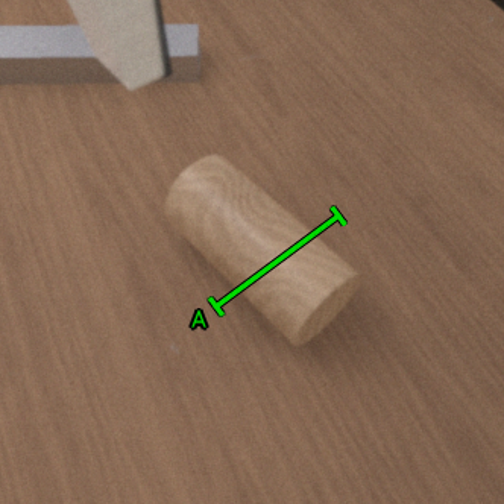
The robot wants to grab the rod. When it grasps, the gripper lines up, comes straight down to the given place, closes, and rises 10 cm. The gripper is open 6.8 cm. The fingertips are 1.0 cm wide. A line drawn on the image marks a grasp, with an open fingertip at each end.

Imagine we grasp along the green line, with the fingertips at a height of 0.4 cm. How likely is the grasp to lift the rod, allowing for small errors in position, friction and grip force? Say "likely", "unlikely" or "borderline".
likely
